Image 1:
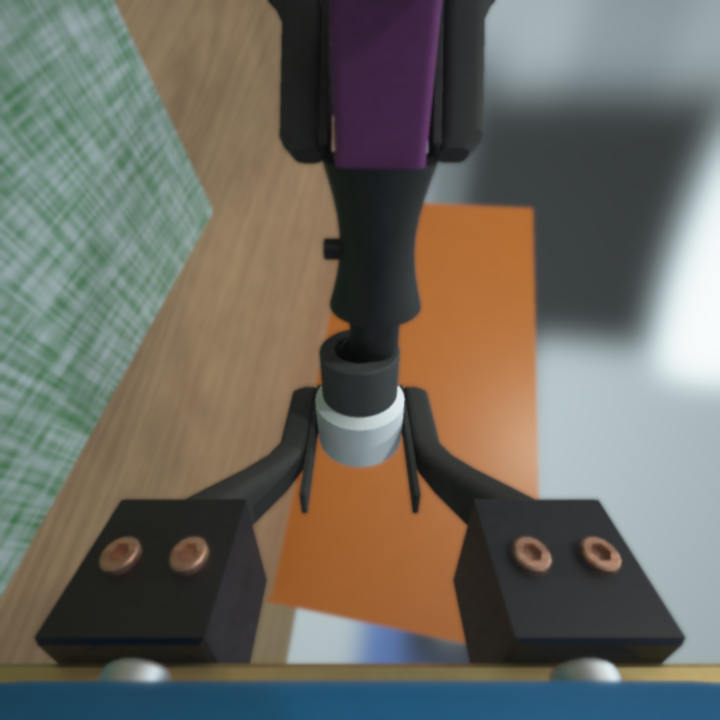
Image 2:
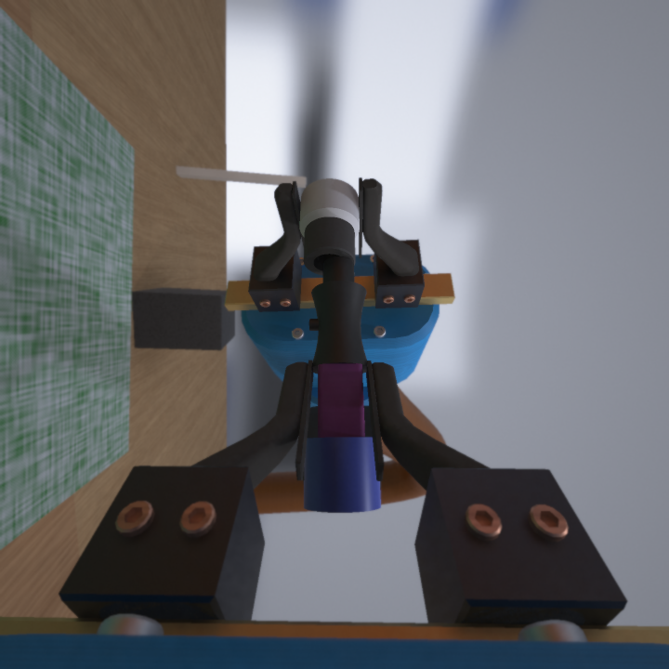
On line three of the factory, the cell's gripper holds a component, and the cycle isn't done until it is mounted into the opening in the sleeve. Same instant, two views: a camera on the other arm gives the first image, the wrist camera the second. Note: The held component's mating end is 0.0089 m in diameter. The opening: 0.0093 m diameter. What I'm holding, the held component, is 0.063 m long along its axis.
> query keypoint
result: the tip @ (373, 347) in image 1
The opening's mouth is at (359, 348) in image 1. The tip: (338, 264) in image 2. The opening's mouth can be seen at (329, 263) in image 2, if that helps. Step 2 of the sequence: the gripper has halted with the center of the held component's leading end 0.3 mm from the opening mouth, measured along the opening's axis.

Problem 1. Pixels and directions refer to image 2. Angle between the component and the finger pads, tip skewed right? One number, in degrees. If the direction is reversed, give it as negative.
-1
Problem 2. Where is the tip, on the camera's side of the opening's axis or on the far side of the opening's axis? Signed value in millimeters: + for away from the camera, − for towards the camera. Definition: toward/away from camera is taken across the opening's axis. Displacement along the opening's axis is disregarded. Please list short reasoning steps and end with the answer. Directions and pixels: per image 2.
Image 2: tip at (338, 264), opening at (329, 263)
Image 1: tip at (373, 347), opening at (359, 348)
Let g be the gap along the axis, d the offset away from image 2's camera, and s the offset to the right in image 2
s ≈ 2.6 mm
In image 2 it looks 0.2 mm out along the axis: 0.84 g + 0.55 d - 0.01 s = 0.2
In image 1 it looks 0.2 mm out along the axis: 0.83 g - 0.56 d - 0.04 s = 0.2
Solving: g = 0.3 mm, d = -0.1 mm
So: -0.1
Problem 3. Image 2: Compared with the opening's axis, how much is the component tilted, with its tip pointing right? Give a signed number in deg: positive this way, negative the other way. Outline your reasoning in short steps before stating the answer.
Tip at (338, 264)
50 mm back along its center line: (341, 447)
If it were straight, that would be at (339, 446)
The difference has a component of 1.9 px right
At about 4.21 px/mm, that's 1.9 / 4.21 = 0.5 mm
Its back end leans asin(0.5 / 50) = 1° that way, so its tip points left
So: -1
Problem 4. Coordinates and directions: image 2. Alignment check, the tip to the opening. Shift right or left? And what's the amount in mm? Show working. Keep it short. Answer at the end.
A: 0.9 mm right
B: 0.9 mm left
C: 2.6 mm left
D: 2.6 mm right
Tip at (338, 264), opening at (329, 263)
Gap along the axis ≈ 0.3 mm
Pushed straight in, it lands at (338, 263)
Its miss has a component of 9.0 px right
Scale that way ≈ 3.48 px/mm
Offset = 9.0 / 3.48 = 2.6 mm
So: C
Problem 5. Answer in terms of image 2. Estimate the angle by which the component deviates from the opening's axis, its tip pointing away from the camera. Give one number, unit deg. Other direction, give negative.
-3
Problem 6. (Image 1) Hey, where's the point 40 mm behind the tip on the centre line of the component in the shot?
(382, 70)
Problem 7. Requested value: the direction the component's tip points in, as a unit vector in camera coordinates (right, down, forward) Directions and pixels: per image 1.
[0.00, 0.78, 0.62]
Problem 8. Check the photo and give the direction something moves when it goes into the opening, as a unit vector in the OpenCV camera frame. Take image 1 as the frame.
[0.00, 0.81, 0.59]
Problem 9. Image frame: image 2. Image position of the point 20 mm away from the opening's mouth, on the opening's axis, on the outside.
(329, 327)
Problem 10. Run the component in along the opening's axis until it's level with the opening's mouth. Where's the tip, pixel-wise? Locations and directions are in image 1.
(373, 348)
